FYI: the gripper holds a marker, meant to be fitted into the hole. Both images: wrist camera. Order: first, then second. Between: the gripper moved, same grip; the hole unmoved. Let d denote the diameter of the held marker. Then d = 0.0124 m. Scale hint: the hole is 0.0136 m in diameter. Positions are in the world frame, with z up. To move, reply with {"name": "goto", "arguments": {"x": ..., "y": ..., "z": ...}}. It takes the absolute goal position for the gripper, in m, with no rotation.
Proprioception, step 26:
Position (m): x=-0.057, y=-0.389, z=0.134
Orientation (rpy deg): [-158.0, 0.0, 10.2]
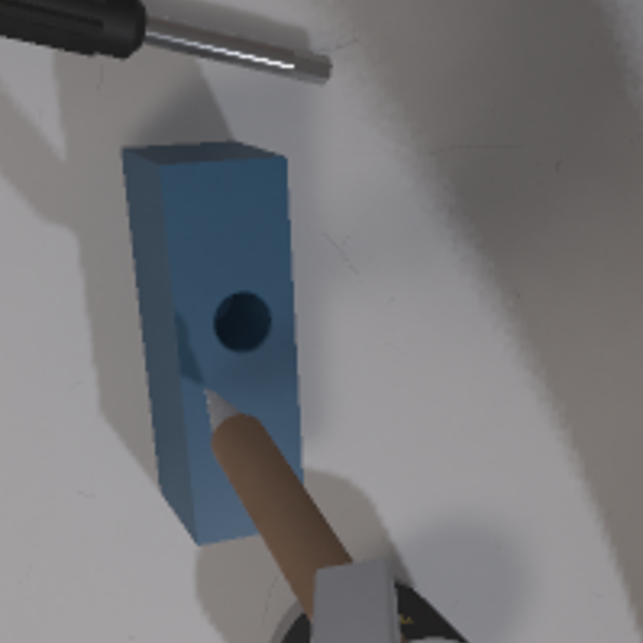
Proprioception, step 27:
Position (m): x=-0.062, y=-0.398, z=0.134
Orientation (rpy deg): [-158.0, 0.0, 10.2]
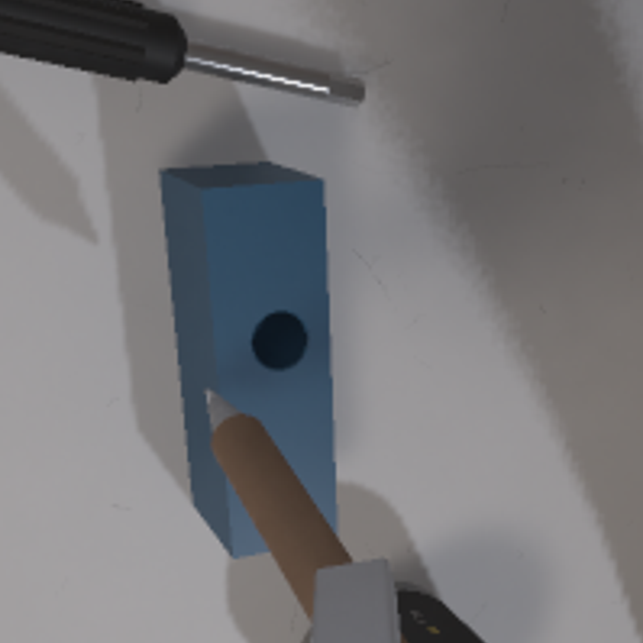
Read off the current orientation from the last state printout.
[-158.0, 0.0, 10.2]
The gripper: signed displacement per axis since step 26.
x=-0.005, y=-0.009, z=0.000
